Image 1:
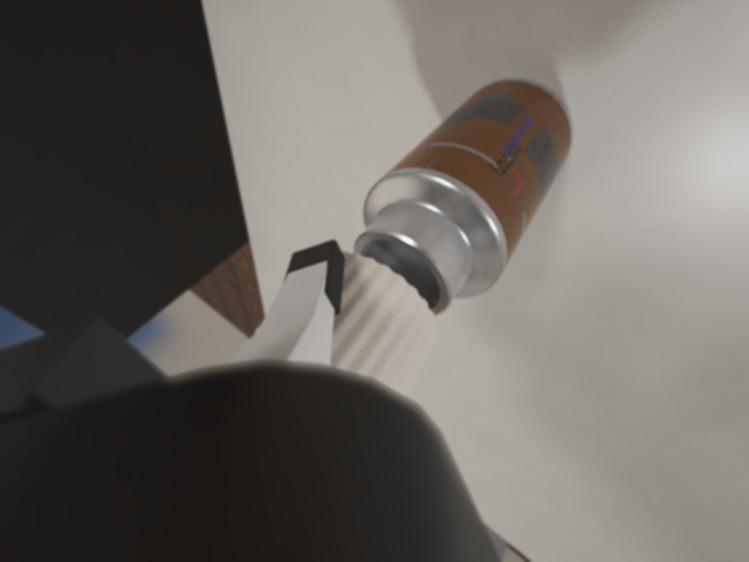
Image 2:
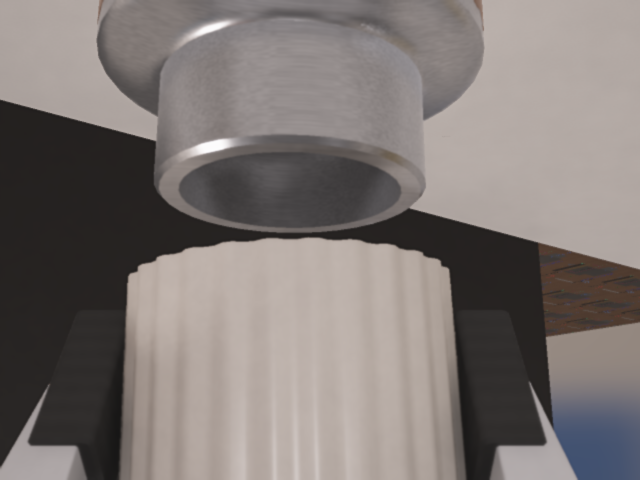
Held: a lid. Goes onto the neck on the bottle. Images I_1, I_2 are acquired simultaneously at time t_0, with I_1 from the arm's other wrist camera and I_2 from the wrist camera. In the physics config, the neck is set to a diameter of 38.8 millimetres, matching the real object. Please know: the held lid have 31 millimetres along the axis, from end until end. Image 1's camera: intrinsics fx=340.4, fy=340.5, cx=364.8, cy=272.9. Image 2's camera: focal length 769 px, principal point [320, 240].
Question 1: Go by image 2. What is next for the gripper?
It's lined up and straight, so guide it straight on.
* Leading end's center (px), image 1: [375, 304]
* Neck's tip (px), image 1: [397, 277]
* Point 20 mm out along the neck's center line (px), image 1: [364, 319]
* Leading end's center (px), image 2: [290, 285]
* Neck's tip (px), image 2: [290, 195]
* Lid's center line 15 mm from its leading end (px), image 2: [292, 394]
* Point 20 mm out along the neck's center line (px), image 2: [289, 332]
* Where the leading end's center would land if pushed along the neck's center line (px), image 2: [291, 196]
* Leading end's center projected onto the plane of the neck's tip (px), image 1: [396, 277]
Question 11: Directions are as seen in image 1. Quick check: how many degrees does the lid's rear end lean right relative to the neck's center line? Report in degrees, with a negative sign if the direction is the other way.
2
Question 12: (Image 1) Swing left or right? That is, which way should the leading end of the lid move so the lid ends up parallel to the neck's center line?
Right
